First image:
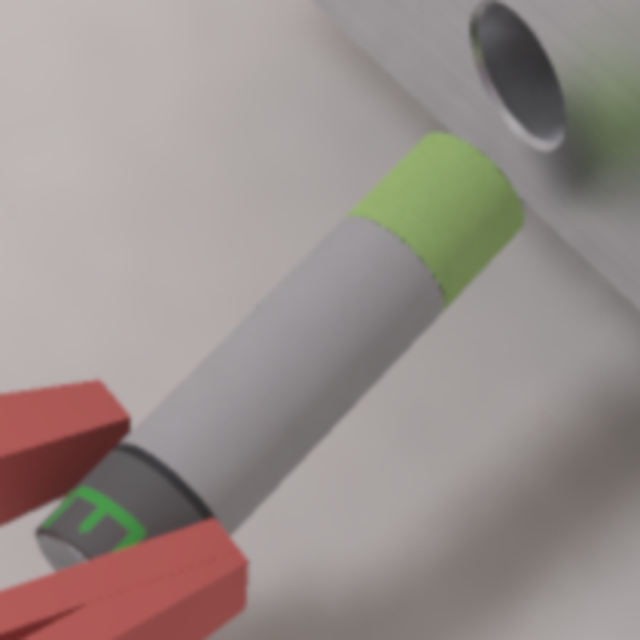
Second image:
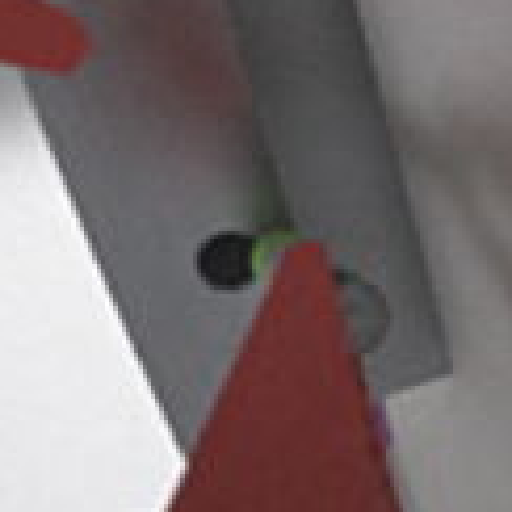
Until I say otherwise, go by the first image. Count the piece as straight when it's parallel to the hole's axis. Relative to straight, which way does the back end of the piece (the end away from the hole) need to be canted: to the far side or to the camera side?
Far side
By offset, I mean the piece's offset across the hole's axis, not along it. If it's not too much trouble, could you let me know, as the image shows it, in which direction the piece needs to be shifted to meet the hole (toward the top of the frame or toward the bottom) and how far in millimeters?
Toward the top of the frame, 5.8 mm
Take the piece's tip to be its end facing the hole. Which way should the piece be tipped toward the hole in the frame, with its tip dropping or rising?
dropping
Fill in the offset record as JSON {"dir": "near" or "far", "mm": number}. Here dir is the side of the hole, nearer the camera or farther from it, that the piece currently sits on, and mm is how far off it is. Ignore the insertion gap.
{"dir": "far", "mm": 6.8}
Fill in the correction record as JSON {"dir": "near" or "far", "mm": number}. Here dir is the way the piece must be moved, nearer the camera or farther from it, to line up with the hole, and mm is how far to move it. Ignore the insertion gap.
{"dir": "near", "mm": 6.8}
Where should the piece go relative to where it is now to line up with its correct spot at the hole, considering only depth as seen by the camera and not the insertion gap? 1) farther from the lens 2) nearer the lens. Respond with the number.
2
